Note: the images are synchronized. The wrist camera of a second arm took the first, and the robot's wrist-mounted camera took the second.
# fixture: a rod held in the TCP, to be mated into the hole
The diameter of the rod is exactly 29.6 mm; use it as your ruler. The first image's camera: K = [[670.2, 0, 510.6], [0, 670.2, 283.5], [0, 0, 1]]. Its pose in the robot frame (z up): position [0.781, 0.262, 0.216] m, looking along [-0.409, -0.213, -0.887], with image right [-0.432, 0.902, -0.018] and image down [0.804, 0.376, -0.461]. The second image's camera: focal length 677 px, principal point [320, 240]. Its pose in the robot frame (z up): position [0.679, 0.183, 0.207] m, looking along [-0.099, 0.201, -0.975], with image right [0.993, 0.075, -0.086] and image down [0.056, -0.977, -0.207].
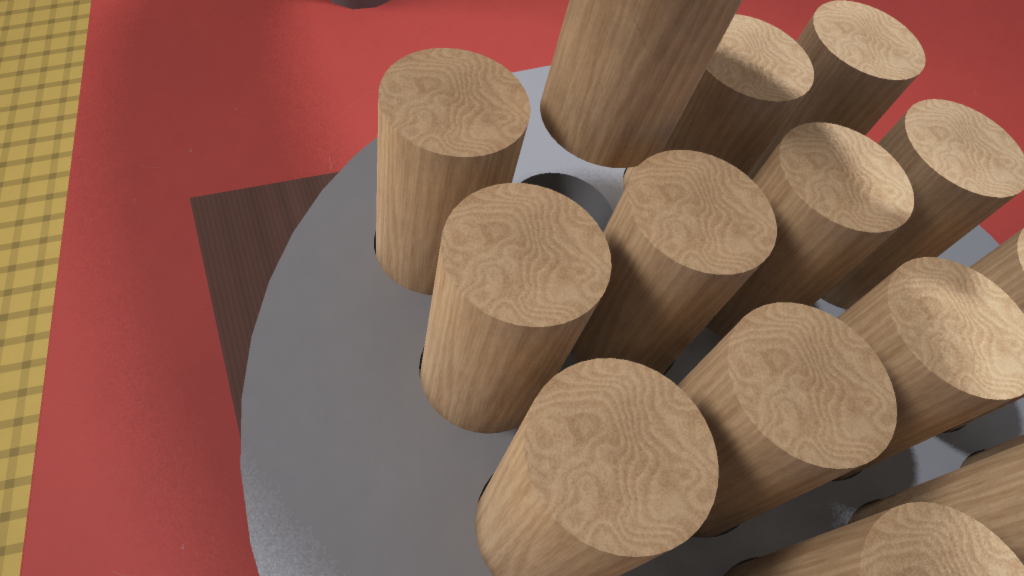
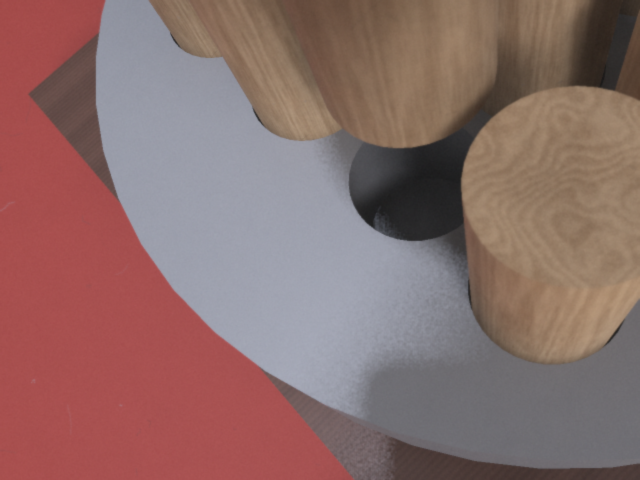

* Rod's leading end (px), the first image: [604, 117]
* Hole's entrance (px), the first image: [562, 215]
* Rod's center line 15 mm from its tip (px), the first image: [626, 64]
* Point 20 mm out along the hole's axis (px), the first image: [581, 166]
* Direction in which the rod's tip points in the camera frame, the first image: [-0.18, 0.52, 0.83]
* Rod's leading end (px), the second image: [406, 69]
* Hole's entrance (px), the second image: [416, 176]
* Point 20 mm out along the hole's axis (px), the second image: [406, 131]
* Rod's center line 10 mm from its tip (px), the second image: [399, 32]
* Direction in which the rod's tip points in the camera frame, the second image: [0.23, 0.35, 0.91]
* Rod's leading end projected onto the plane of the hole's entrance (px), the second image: [426, 172]
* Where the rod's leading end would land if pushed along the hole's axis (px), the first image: [562, 222]
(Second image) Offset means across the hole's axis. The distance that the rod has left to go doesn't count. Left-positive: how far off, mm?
-2 mm
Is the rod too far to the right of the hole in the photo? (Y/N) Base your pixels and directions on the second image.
Y
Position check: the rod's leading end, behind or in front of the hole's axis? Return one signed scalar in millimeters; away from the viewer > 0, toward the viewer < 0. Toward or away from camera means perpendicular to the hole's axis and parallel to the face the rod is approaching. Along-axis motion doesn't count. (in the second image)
0
